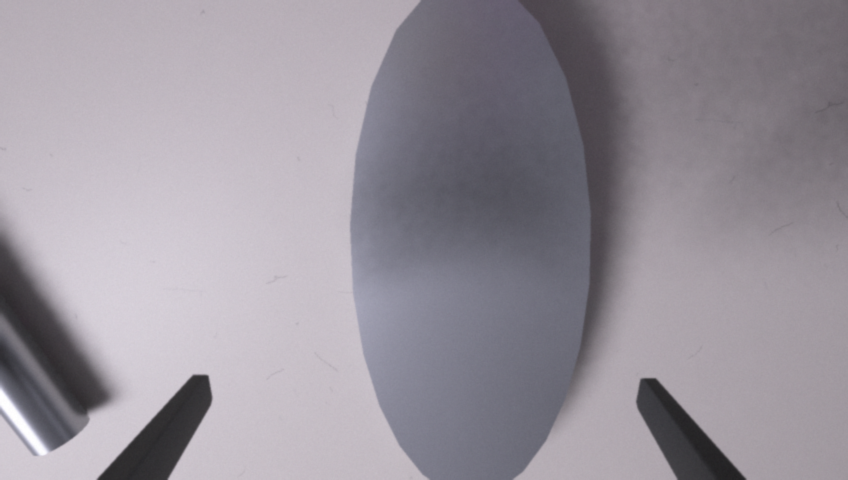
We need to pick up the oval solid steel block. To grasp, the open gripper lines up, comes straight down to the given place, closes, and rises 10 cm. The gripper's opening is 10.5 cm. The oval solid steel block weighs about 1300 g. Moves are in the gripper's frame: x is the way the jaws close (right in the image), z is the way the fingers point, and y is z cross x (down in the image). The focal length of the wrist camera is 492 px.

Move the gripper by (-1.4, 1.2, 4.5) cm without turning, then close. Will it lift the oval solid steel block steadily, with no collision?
No.
